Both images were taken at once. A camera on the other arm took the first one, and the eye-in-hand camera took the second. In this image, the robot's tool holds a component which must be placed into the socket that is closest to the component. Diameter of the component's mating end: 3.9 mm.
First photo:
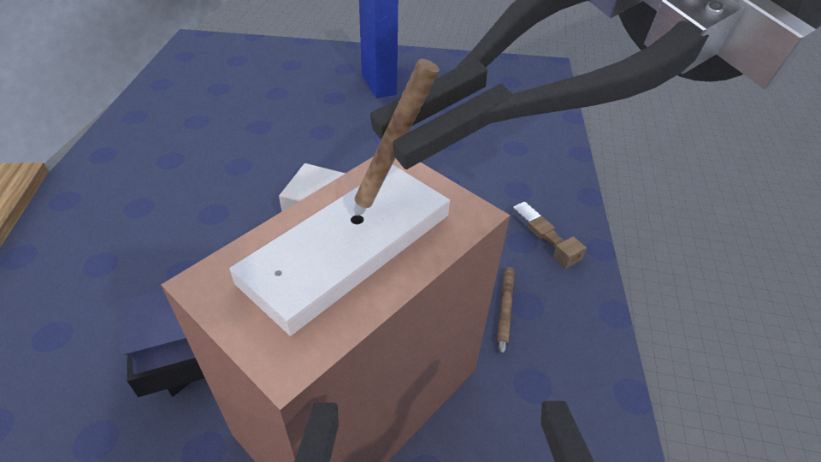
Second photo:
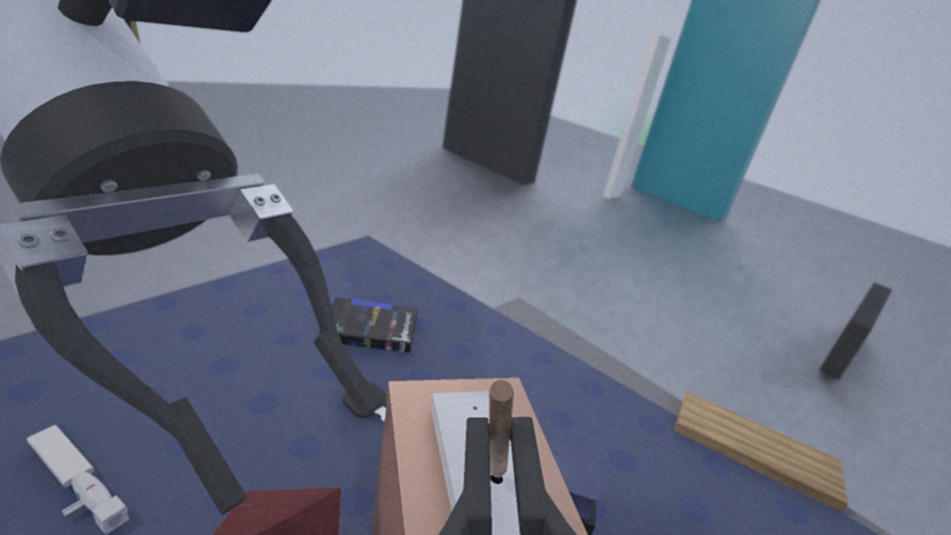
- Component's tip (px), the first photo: [357, 214]
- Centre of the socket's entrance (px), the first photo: [357, 219]
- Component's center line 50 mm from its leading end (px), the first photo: [420, 82]
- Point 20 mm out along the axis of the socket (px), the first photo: [354, 171]
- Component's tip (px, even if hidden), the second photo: [498, 473]
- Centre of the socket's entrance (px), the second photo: [496, 478]
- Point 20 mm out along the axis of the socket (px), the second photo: [508, 435]
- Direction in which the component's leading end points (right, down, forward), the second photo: [0.02, 0.69, 0.72]
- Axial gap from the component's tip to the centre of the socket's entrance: 2.5 mm
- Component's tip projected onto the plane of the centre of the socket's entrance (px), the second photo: [496, 478]
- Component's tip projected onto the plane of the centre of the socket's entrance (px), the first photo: [357, 219]
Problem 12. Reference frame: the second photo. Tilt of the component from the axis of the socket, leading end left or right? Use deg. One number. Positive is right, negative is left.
+5
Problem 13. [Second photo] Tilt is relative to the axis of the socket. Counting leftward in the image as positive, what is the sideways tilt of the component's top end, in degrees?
5°
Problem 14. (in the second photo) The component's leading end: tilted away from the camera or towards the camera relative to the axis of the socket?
Away
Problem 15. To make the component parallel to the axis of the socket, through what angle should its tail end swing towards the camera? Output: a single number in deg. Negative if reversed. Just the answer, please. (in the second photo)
-21
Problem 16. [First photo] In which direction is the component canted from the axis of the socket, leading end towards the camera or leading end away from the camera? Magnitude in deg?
0°
